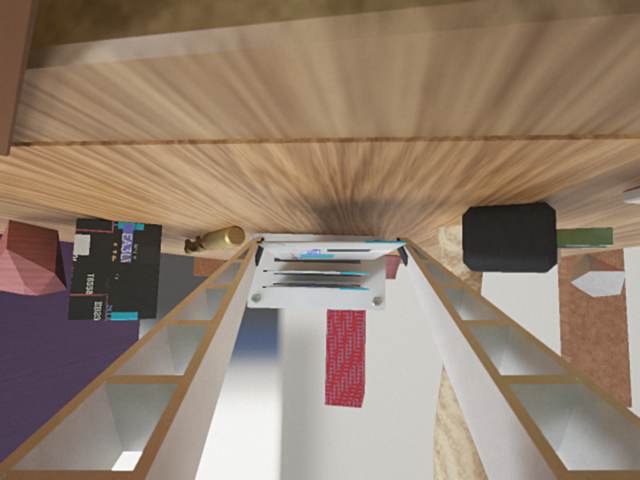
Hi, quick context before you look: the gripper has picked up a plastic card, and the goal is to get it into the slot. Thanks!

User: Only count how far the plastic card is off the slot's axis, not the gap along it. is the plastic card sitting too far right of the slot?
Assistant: yes

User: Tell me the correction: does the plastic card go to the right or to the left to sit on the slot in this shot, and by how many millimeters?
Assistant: To the left, 6.0 millimeters
